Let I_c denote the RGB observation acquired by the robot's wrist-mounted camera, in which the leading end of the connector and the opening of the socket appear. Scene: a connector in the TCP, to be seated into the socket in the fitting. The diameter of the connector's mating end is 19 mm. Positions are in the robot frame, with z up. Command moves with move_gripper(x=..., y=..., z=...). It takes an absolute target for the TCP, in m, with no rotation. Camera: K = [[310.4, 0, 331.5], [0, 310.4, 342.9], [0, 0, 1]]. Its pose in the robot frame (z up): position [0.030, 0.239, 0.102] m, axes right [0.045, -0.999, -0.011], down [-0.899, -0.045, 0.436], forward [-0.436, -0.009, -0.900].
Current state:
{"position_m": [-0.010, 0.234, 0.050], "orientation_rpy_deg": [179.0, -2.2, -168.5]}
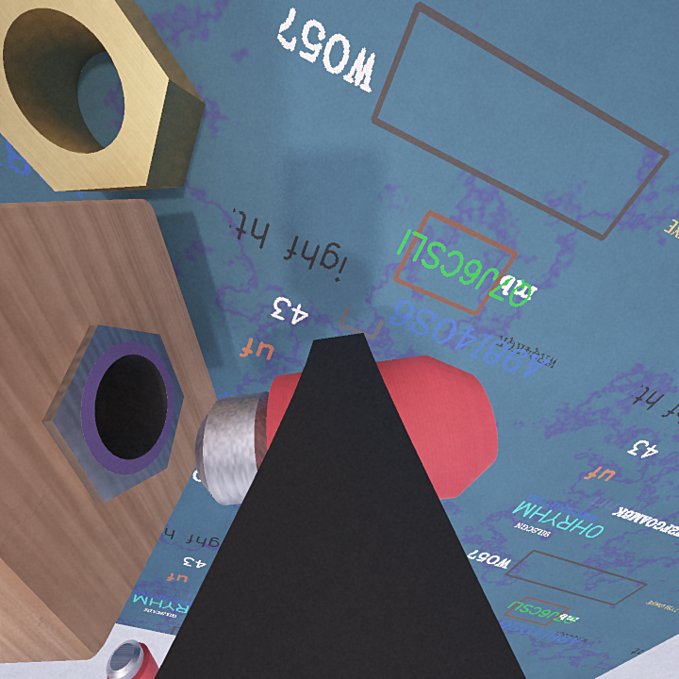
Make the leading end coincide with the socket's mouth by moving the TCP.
move_gripper(x=-0.003, y=0.249, z=0.047)
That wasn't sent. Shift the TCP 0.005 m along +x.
move_gripper(x=-0.005, y=0.234, z=0.050)
